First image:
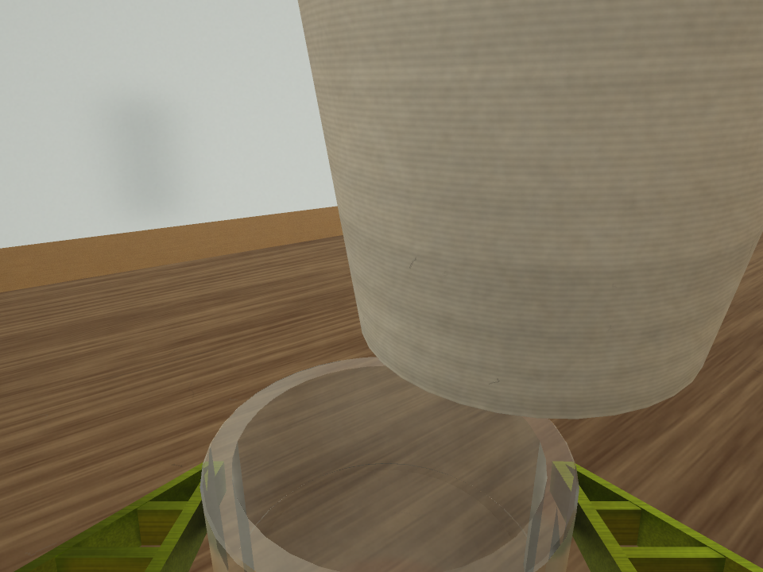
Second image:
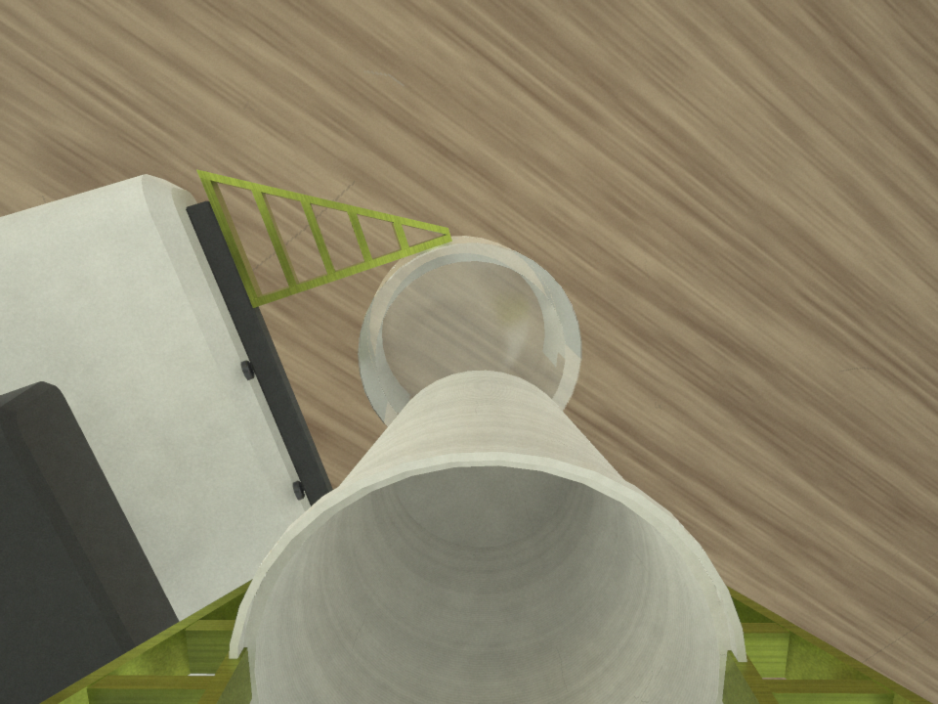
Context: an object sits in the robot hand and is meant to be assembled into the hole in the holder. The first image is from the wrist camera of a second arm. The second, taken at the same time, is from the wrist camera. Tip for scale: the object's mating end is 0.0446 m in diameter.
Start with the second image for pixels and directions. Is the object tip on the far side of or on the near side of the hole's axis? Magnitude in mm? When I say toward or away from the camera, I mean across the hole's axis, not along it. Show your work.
The second image: tip at [481, 462], hole at [471, 357]
The first image: tip at [519, 313], hole at [388, 441]
Let g be the gap along the axis, d the offset away from the second image's camera, and s the offset to the right in the second image
s ≈ -4.9 mm
In the second image it looks 24.0 mm out along the axis: 0.25 g + 0.97 d + 0.06 s = 24.0
In the first image it looks 17.4 mm out along the axis: 0.79 g - 0.01 d + 0.61 s = 17.4
Solving: g = 26.0 mm, d = 18.3 mm
=> 18.3 mm to the far side
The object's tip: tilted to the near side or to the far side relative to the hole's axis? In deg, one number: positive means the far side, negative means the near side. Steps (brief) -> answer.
Tip at [481, 462]
50 mm back along its center line: [484, 591]
If it were straight, that would be at [513, 595]
The difference has a component of 11.4 px to the near side
At about 5.69 px/mm, that's 11.4 / 5.69 = 2.0 mm
Its rear end leans asin(2.0 / 50) = 2° that way, so its tip points to the far side
=> 2
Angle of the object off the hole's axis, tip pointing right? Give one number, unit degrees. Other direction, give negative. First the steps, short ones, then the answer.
Tip at [481, 462]
50 mm back along its center line: [484, 591]
If it were straight, that would be at [513, 595]
The difference has a component of 27.1 px left
At about 6.53 px/mm, that's 27.1 / 6.53 = 4.2 mm
Its rear end leans asin(4.2 / 50) = 5° that way, so its tip points right
=> 5
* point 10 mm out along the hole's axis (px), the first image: [389, 390]
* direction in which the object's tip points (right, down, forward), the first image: [0.04, 0.91, 0.42]
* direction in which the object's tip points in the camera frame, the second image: [0.01, -0.22, 0.98]
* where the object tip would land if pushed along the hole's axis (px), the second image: [472, 423]
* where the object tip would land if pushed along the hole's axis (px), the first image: [503, 463]
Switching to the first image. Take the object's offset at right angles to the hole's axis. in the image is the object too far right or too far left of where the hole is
too far right
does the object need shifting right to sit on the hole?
no
